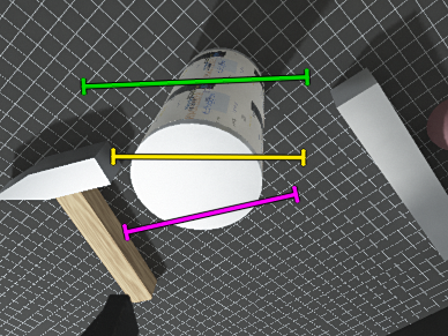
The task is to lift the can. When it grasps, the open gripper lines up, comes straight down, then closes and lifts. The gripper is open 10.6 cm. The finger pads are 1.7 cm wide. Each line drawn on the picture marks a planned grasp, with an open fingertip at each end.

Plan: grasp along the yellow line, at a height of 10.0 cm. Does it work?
Yes
